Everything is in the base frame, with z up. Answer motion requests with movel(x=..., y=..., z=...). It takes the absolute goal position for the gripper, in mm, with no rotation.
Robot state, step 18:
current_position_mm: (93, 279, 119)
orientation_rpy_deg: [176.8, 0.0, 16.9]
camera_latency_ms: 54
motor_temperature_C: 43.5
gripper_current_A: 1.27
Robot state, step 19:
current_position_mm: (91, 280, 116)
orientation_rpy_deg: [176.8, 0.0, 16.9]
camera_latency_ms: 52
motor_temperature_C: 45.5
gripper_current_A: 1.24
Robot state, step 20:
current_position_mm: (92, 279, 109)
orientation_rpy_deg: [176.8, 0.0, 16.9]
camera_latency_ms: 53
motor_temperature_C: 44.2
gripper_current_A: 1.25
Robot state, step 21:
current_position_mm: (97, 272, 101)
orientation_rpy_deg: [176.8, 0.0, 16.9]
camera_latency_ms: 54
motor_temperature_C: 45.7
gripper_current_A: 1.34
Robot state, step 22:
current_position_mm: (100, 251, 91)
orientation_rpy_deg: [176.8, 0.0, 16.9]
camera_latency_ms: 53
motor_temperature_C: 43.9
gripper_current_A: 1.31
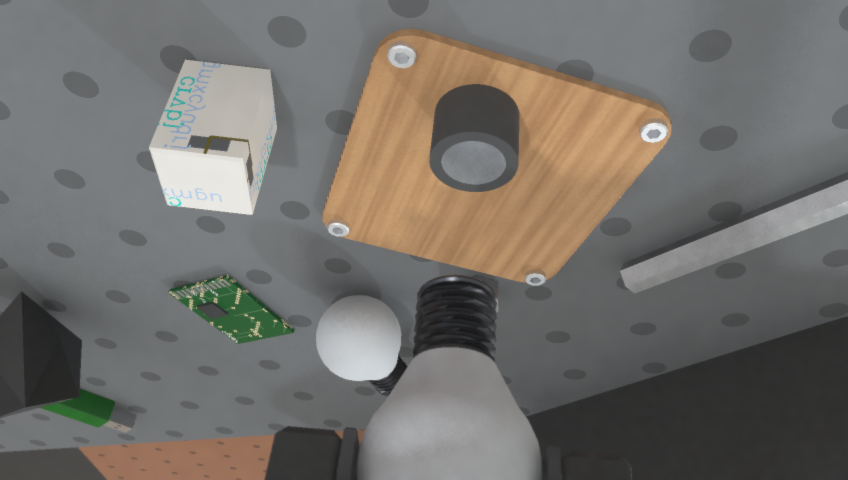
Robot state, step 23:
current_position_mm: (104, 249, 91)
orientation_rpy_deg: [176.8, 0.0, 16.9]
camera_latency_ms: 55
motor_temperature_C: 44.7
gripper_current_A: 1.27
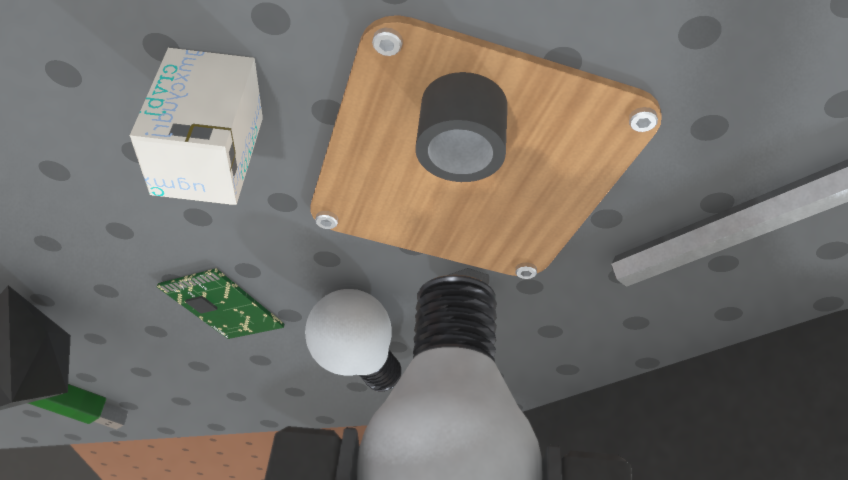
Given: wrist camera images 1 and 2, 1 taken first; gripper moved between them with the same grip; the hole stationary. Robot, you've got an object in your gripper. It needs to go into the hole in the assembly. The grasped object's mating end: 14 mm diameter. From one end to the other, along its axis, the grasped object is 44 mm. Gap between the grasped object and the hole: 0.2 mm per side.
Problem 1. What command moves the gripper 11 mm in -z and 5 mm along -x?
movel(x=99, y=249, z=80)
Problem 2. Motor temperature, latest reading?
44.7 C
